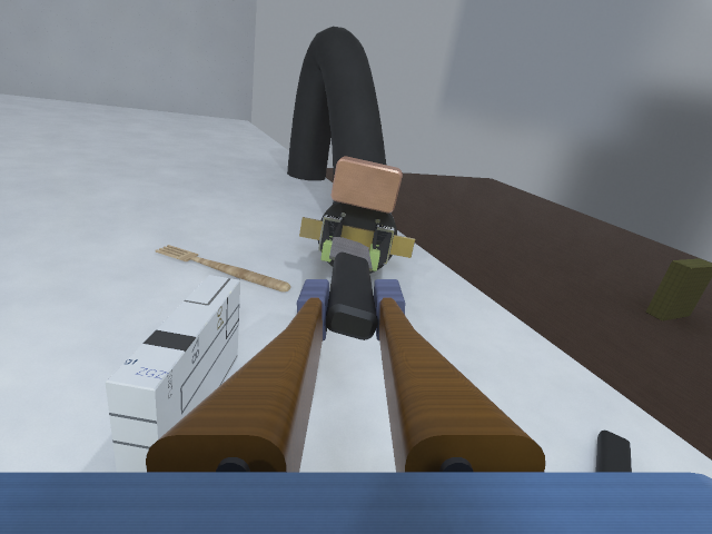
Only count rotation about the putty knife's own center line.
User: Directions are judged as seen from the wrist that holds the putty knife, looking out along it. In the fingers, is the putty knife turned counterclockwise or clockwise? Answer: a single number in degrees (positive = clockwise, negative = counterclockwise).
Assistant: 17
